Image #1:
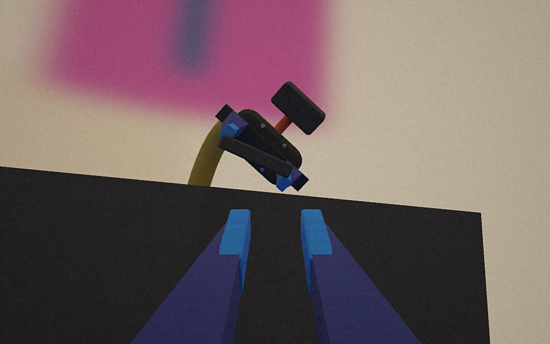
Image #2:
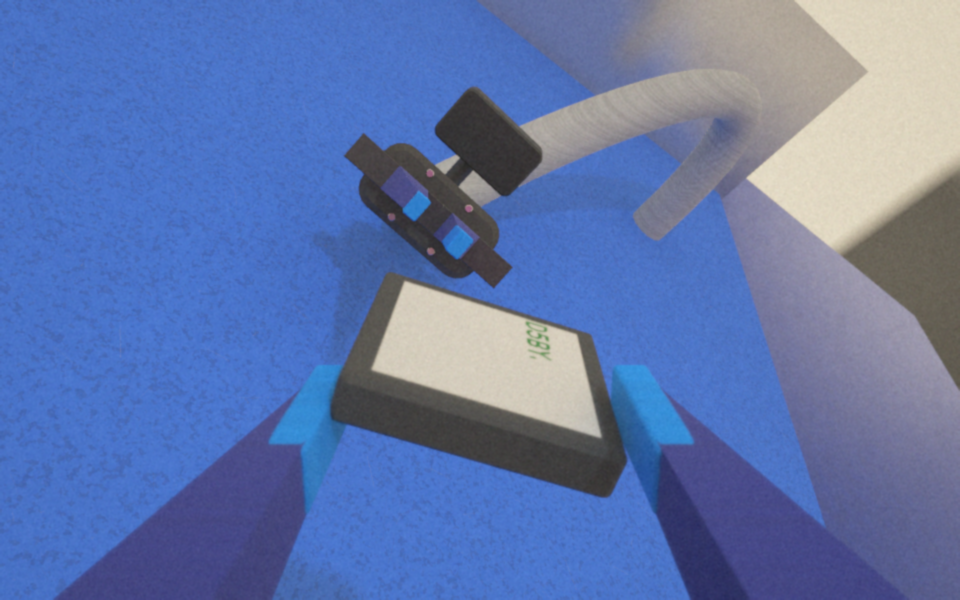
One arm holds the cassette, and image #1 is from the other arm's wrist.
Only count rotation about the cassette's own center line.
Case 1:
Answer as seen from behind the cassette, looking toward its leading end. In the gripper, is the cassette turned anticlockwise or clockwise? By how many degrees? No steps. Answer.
18° clockwise
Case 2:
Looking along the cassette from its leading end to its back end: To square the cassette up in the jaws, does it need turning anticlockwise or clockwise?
Clockwise
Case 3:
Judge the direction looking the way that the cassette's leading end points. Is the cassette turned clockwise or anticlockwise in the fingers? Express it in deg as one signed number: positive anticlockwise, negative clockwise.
-18
